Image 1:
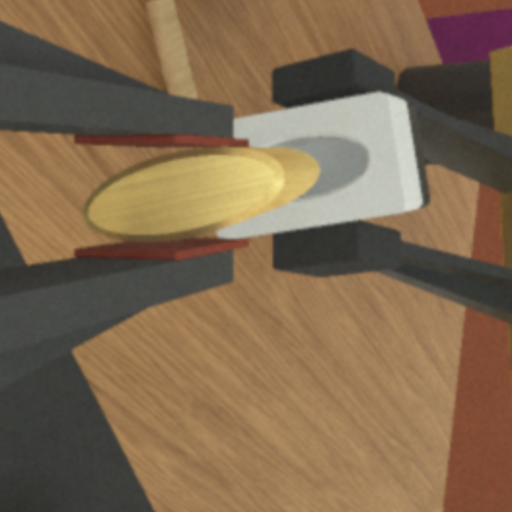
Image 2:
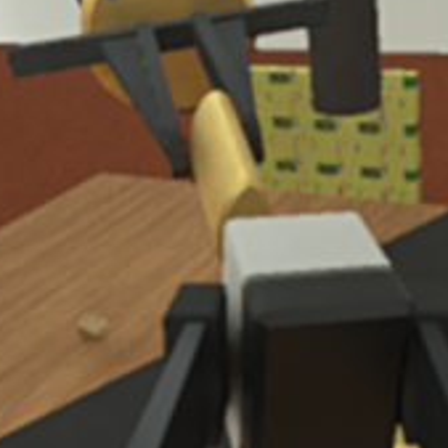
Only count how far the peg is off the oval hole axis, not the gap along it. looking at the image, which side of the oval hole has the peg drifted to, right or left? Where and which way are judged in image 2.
left

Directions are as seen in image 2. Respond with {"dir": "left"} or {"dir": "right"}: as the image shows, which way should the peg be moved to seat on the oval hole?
{"dir": "right"}

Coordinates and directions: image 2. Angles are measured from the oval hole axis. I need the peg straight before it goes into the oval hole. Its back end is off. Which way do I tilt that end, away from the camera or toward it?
Away from the camera.

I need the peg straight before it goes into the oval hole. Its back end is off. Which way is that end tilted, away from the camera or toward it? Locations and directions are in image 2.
Toward the camera.
